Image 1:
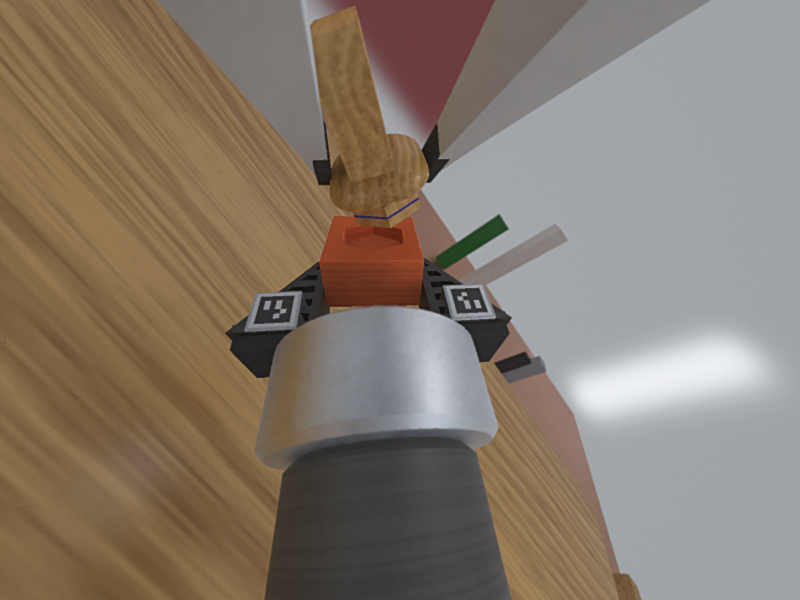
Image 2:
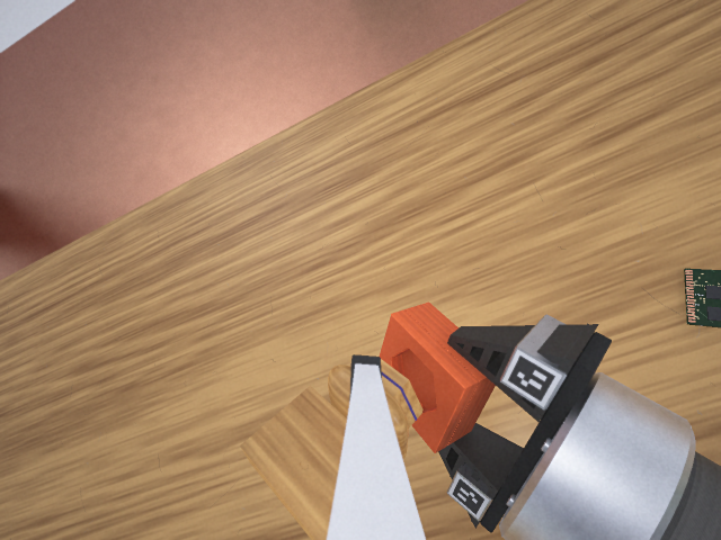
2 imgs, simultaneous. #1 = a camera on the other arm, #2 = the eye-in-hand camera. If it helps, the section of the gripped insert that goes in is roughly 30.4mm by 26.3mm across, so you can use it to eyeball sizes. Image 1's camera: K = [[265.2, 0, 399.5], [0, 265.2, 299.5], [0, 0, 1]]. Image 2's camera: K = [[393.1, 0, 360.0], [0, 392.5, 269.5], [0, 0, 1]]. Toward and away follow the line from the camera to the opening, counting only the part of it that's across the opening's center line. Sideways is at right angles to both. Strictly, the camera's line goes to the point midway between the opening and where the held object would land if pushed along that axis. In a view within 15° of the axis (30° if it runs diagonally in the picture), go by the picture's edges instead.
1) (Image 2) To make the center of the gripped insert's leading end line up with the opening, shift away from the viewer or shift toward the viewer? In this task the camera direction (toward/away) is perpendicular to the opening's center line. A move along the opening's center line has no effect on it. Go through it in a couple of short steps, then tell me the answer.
Image 2: tip at [394, 386], opening at [411, 382]
Image 1: tip at [387, 207], opening at [372, 235]
Let g be the gap along the axis, d the offset away from image 2's camera, and s the offset downward in image 2
s ≈ -1.4 mm
In image 2 it looks 7.2 mm out along the axis: 0.81 g + 0.58 d = 7.2
In image 1 it looks 6.6 mm across the axis (right is positive): -0.86 d - 0.51 s = 6.6
Solving: g = 13.8 mm, d = -6.8 mm
Answer: away

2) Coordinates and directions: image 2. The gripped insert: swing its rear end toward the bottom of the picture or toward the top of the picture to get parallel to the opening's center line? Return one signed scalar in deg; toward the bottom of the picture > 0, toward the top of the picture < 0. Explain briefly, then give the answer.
Tip at [394, 386]
50 mm back along its center line: [296, 484]
If it were straight, that would be at [277, 438]
The difference has a component of 51.1 px toward the bottom of the picture
At about 3.21 px/mm, that's 51.1 / 3.21 = 15.9 mm
Its rear end leans asin(15.9 / 50) = 19° that way, so its tip points toward the top of the picture
Answer: -19

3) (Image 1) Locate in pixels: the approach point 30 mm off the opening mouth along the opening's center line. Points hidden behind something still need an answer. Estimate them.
[370, 163]

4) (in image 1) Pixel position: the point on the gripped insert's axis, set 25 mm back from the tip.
[369, 146]

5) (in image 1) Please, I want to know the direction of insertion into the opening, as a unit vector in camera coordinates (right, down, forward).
[-0.04, 0.78, 0.63]

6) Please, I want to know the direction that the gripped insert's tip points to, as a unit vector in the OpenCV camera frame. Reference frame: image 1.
[0.22, 0.59, 0.77]

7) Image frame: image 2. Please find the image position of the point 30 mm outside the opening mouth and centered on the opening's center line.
[354, 408]

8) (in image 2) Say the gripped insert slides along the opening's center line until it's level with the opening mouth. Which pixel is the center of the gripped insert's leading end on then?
[419, 375]

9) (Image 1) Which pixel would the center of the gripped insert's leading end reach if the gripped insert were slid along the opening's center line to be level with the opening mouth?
[387, 237]

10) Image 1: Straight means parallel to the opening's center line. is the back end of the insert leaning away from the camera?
no

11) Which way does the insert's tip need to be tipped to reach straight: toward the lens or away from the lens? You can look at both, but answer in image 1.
Toward the lens, by 13°.
